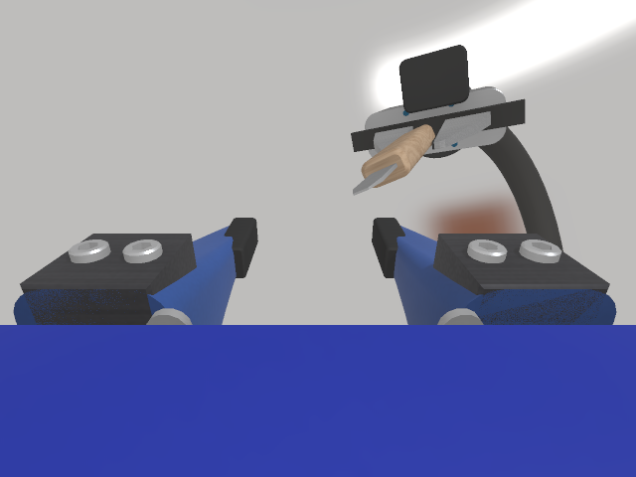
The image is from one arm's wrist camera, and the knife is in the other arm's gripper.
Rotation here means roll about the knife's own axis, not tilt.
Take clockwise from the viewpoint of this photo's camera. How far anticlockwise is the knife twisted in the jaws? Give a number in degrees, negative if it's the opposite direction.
16

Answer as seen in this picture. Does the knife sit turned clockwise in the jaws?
no

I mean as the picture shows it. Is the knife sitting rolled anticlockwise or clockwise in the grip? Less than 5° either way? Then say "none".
anticlockwise
